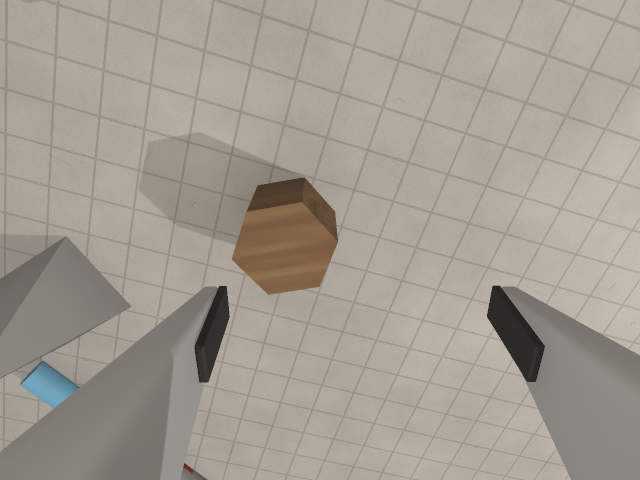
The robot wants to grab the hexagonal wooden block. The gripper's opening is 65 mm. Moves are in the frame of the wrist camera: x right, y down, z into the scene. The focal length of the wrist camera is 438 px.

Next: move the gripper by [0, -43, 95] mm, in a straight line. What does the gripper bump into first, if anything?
The hexagonal wooden block

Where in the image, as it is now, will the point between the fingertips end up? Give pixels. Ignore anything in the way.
[340, 181]

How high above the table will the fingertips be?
9 mm

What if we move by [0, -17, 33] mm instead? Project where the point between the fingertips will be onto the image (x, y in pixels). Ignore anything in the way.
[349, 235]

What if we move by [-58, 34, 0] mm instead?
[127, 435]

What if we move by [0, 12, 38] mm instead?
[347, 319]

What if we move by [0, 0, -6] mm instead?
[361, 304]

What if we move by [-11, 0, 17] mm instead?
[316, 292]

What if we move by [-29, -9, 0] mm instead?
[240, 264]

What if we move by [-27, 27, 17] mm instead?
[260, 385]
